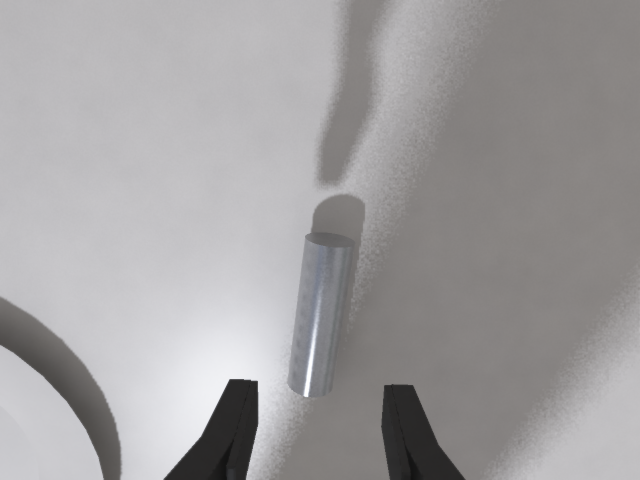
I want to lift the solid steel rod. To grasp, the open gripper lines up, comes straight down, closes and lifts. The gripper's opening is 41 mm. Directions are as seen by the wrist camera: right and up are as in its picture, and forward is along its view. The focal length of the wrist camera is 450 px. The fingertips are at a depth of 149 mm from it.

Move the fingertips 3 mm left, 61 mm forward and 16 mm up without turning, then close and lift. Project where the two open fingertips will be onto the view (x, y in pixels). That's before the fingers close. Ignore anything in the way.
(271, 321) and (358, 323)

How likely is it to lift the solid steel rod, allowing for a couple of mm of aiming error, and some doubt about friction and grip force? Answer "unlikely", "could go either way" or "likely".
unlikely

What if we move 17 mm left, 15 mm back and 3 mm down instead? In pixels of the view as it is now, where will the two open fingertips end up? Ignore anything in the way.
(195, 430) and (333, 435)

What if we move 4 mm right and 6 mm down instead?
(270, 420) and (394, 425)
